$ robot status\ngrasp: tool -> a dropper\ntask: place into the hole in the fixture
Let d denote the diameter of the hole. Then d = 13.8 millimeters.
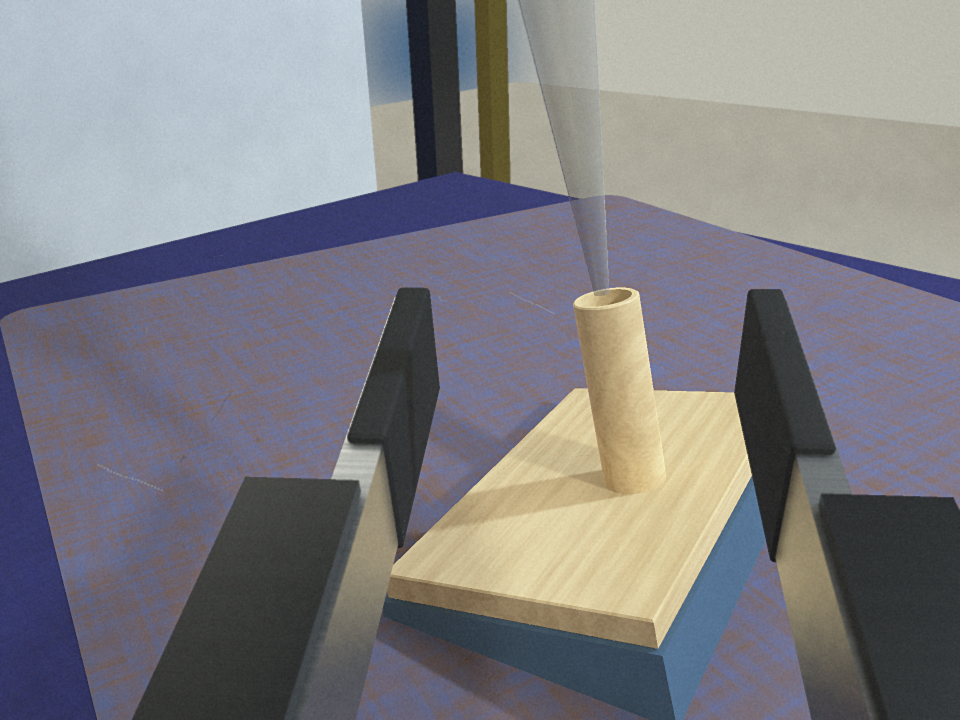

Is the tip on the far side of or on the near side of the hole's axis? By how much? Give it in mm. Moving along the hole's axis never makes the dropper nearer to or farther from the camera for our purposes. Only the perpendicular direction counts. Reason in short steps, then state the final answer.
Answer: Tip at [601, 293], hole at [605, 297]
Gap along the axis ≈ 26.8 mm
Pushed straight in, it lands at [626, 445]
Its miss has a component of 141.9 px to the near side
Scale that way ≈ 1.61 px/mm
Offset = 141.9 / 1.61 = 88.1 mm
Answer: 88.1 mm to the near side
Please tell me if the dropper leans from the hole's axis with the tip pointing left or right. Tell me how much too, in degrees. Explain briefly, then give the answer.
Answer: Tip at [601, 293]
30 mm back along its center line: [572, 99]
If it were straight, that would be at [570, 100]
The difference has a component of 1.8 px right
At about 6.86 px/mm, that's 1.8 / 6.86 = 0.3 mm
Its rear end leans asin(0.3 / 30) = 1° that way, so its tip points left
Answer: 1 degree left
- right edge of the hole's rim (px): [632, 293]
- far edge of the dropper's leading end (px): [601, 291]
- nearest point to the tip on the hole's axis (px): [589, 196]
